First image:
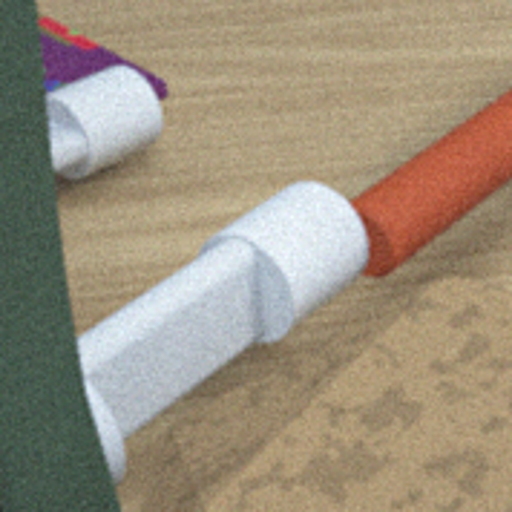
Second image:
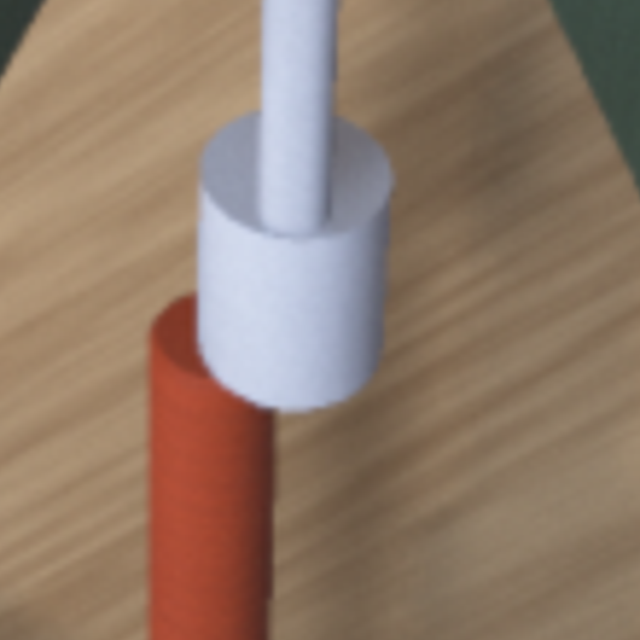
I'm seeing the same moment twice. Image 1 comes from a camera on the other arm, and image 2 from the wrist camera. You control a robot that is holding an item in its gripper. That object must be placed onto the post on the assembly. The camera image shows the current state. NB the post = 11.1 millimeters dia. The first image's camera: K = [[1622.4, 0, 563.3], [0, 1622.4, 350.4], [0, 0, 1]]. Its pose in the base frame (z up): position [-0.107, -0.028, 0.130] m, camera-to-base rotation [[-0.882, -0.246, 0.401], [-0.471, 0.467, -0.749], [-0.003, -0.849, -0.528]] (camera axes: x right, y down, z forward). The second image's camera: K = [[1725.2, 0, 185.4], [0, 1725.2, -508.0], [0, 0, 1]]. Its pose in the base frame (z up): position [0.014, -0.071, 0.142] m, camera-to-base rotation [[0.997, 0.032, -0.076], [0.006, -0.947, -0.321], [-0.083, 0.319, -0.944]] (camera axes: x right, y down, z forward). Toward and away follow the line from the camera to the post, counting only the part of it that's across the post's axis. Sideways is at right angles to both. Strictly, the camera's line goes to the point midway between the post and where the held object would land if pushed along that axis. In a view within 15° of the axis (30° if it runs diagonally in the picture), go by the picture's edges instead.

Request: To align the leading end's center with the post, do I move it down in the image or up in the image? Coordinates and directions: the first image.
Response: Down

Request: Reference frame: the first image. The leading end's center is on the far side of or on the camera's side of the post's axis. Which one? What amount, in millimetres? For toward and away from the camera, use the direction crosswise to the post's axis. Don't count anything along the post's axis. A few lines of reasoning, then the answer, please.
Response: The first image: leading end at (321, 234), post at (361, 243)
The second image: leading end at (290, 336), post at (214, 332)
Let g be the gap along the axis, d the offset away from the first image's camera, and s the offset downward in the first image
s ≈ -4.2 mm
In the first image it looks 3.5 mm out along the axis: 0.7 g + 0.71 d + 0.01 s = 3.5
In the second image it looks 6.4 mm across the axis (right is positive): 0.79 d - 0.61 s = 6.4
Solving: g = 0.1 mm, d = 4.9 mm
Answer: 4.9 mm to the far side

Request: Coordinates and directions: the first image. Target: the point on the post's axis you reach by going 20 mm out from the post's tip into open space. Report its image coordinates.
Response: (271, 310)

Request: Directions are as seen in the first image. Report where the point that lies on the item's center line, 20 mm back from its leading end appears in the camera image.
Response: (229, 299)

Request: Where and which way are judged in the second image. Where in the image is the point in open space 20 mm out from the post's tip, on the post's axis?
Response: (216, 136)

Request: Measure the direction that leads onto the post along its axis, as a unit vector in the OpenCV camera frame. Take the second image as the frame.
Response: [-0.01, 0.95, 0.32]

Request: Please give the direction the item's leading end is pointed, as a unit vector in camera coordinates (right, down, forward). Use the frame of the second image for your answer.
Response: [-0.01, 0.95, 0.32]

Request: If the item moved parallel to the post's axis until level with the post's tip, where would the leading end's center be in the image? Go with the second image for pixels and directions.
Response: (290, 338)

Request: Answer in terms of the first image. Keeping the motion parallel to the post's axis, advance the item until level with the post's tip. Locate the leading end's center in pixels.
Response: (322, 233)

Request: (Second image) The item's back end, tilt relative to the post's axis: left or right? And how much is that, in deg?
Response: 0°

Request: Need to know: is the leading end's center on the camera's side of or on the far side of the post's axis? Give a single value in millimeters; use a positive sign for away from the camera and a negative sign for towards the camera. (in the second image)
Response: -0.2
